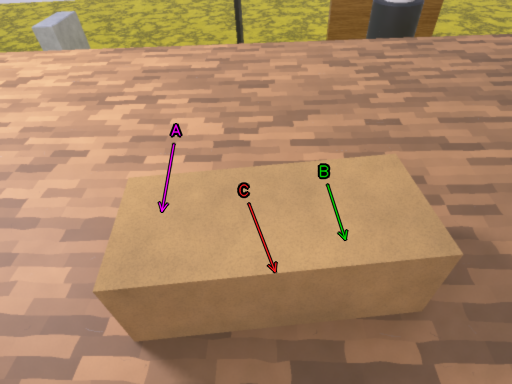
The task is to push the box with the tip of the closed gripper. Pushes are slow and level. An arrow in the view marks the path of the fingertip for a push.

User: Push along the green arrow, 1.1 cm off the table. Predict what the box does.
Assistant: It slides, and turns clockwise by about 20° (seen from above).
